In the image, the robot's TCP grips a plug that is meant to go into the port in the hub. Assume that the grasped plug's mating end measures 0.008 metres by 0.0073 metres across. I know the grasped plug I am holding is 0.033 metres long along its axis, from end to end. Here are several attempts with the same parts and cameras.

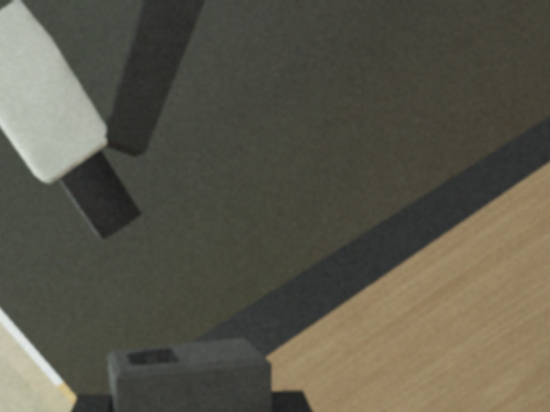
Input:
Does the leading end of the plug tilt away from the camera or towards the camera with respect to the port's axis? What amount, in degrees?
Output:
13 degrees away
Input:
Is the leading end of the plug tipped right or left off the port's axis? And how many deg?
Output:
28 degrees right
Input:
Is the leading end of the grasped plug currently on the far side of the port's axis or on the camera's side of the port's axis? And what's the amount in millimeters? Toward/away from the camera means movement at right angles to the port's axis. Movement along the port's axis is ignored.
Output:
6.0 mm to the camera's side

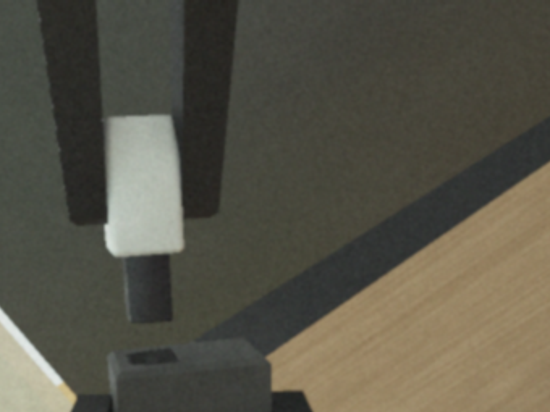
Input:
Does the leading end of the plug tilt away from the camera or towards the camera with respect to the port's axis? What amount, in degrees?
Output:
0 degrees
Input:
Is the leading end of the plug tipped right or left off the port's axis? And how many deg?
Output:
0 degrees
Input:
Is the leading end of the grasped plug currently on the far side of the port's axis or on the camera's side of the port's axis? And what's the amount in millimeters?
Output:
0.0 mm

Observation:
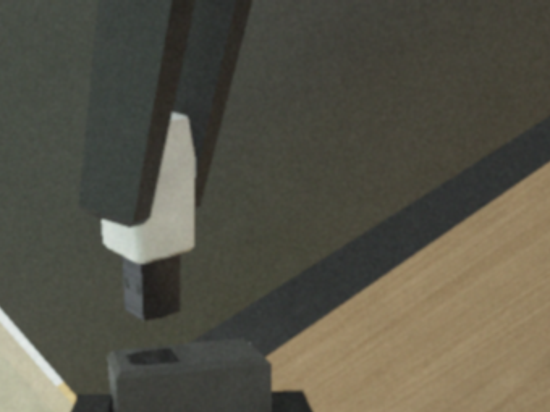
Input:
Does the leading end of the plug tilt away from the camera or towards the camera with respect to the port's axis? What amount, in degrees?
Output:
14 degrees away
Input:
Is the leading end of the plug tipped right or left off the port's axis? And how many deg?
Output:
2 degrees left
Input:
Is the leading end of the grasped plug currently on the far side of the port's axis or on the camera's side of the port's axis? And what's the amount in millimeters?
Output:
2.2 mm to the far side

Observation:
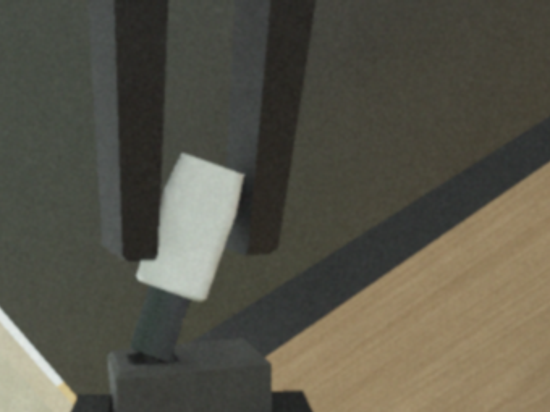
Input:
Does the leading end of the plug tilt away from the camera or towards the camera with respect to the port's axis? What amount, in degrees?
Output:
2 degrees towards
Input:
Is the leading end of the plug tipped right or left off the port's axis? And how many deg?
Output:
22 degrees left
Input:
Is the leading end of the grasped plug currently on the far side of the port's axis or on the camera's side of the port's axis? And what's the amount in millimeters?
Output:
2.3 mm to the camera's side

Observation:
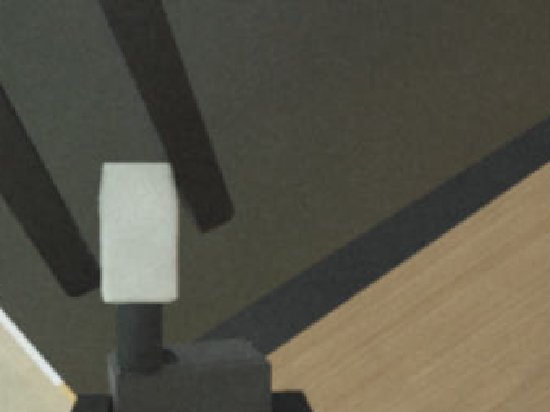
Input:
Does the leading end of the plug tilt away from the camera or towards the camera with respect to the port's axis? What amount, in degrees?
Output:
1 degree towards
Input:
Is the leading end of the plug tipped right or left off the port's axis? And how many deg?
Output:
3 degrees left
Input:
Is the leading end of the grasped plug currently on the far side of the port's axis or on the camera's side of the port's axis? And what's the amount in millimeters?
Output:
5.3 mm to the camera's side

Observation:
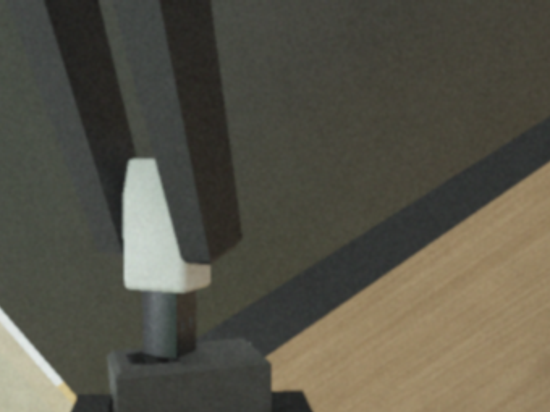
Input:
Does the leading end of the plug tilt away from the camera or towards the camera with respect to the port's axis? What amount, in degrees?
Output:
3 degrees towards
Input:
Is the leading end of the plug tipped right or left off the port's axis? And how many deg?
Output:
3 degrees left
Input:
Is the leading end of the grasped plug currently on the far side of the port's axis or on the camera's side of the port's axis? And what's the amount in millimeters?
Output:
0.4 mm to the far side

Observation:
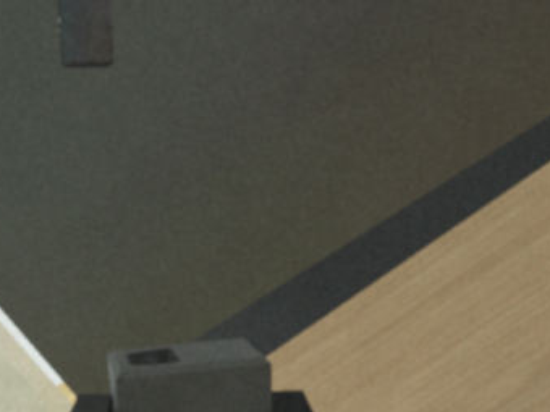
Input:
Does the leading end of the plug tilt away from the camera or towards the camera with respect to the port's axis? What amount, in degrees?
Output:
2 degrees away
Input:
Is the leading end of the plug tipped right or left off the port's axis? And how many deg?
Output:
1 degree left
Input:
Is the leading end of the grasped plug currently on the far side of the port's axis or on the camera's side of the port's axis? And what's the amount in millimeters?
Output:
4.9 mm to the camera's side
